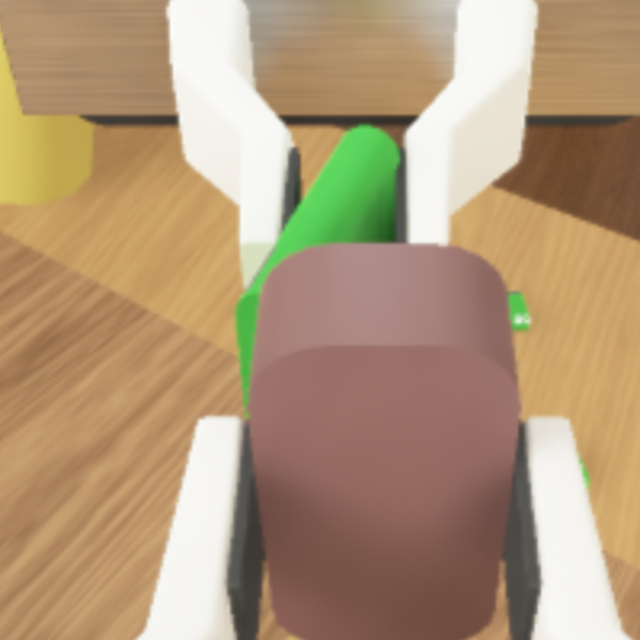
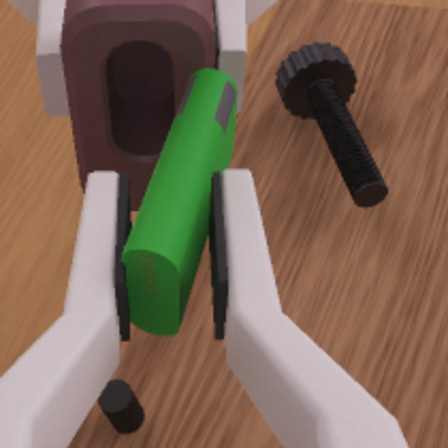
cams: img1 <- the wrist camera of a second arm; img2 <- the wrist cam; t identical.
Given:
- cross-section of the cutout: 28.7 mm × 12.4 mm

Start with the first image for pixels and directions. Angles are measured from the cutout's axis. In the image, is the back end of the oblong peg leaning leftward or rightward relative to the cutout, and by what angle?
Rightward, 16.7°
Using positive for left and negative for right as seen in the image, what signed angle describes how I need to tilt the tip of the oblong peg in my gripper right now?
-16.7°
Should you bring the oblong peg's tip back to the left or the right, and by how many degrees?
The right, 16.7°
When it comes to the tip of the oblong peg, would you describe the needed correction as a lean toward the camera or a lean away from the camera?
Away
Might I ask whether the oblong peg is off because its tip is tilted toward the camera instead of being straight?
Yes
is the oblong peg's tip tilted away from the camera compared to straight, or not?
no
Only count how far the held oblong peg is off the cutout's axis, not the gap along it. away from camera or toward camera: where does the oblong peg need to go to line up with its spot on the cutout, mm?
toward camera, 2.8 mm
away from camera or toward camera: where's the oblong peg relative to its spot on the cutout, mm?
away from camera, 2.8 mm
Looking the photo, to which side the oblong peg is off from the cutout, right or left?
Left
